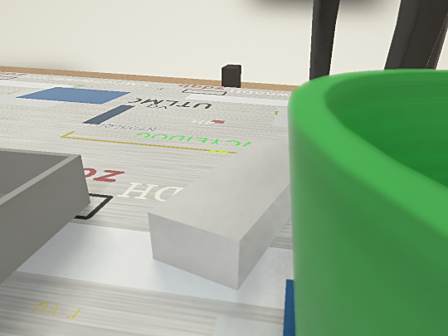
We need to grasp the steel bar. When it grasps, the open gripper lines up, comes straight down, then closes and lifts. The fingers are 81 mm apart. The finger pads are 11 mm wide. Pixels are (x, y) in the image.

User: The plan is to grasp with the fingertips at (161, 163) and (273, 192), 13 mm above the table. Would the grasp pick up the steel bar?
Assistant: No.
